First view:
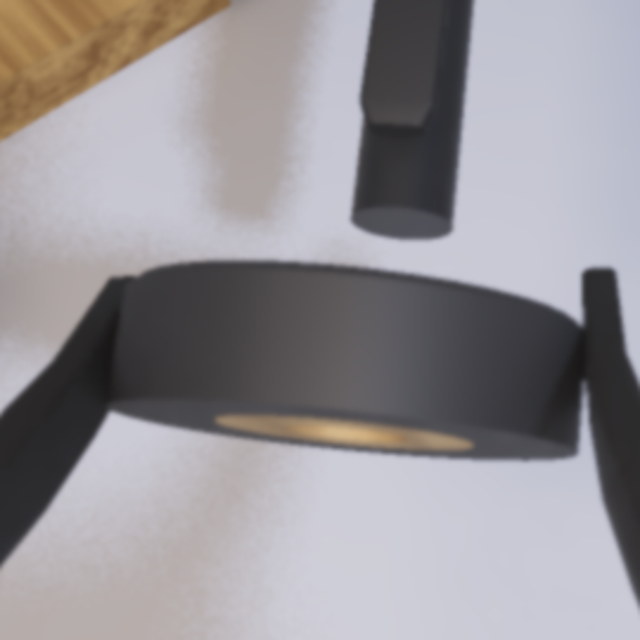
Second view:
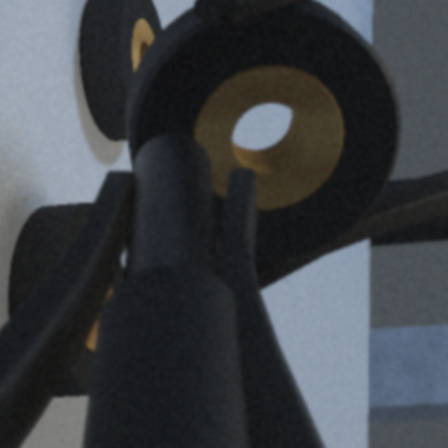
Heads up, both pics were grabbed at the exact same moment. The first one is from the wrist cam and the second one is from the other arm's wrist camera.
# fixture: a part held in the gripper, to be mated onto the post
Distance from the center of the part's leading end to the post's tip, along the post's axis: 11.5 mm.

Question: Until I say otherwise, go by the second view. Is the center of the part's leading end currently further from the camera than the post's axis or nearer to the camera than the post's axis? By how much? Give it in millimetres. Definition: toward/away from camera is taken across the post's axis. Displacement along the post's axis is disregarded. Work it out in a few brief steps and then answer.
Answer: The second view: leading end at [269, 139], post at [172, 170]
The first view: leading end at [360, 307], post at [401, 224]
Let g be the gap along the axis, d the offset away from the second view's camera, and s the offset to the right in the second view
s ≈ 12.6 mm
In the second view it looks 4.0 mm out along the axis: 0.37 g - 0.92 d + 0.11 s = 4.0
In the first view it looks 7.0 mm out along the axis: 0.95 g + 0.02 d - 0.31 s = 7.0
Solving: g = 11.4 mm, d = 1.8 mm
=> Further, 1.8 mm
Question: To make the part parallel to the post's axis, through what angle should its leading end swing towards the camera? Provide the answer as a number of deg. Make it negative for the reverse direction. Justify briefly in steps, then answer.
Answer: Leading end at [269, 139]
10 mm back along its center line: [257, 116]
If it were straight, that would be at [263, 114]
The difference has a component of 0.8 px further from the camera
At about 6.66 px/mm, that's 0.8 / 6.66 = 0.1 mm
Its back end leans asin(0.1 / 10) = 1° that way, so its leading end points nearer to the camera
=> -1
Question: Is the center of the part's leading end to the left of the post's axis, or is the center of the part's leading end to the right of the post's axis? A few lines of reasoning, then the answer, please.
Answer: Leading end at [269, 139], post at [172, 170]
Gap along the axis ≈ 11.5 mm
Pushed straight on, it lands at [276, 171]
Its miss has a component of 103.0 px to the right
Scale that way ≈ 8.16 px/mm
Offset = 103.0 / 8.16 = 12.6 mm
=> Right
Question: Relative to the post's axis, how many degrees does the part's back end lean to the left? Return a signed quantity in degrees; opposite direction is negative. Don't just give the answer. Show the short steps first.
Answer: Leading end at [269, 139]
10 mm back along its center line: [257, 116]
If it were straight, that would be at [263, 114]
The difference has a component of 6.7 px to the left
At about 7.06 px/mm, that's 6.7 / 7.06 = 0.9 mm
Its back end leans asin(0.9 / 10) = 5° that way, so its leading end points to the right
=> 5
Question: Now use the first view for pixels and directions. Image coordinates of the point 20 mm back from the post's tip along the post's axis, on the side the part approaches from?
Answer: [378, 443]
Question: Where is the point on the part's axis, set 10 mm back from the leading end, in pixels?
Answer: [345, 432]
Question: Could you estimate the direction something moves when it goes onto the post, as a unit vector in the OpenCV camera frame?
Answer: [0.07, -0.93, 0.36]
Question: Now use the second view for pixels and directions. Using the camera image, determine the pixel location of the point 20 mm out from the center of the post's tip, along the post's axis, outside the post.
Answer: [173, 116]
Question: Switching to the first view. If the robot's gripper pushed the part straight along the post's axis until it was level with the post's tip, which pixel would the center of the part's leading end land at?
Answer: [375, 175]
